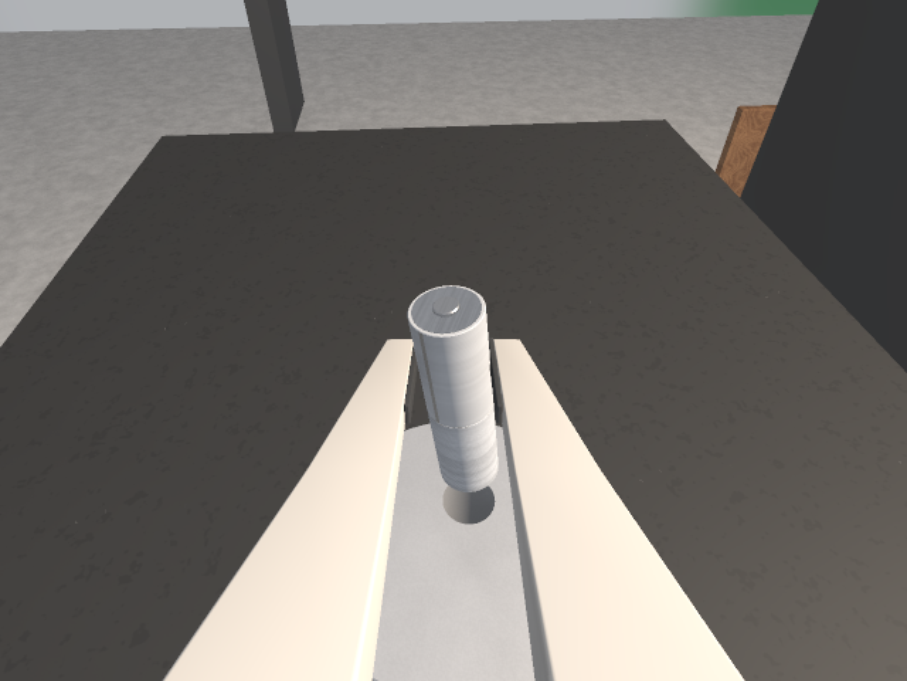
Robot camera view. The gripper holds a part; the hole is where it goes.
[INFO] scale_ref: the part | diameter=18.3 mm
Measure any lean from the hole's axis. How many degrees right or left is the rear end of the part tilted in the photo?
6° left.
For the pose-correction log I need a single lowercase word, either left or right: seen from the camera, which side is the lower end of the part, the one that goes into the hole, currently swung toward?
right
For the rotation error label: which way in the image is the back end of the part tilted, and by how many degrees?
Left, 6°
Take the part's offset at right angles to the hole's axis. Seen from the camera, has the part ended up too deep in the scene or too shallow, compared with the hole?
Too shallow
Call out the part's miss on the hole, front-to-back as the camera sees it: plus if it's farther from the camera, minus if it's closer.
-9.7 mm
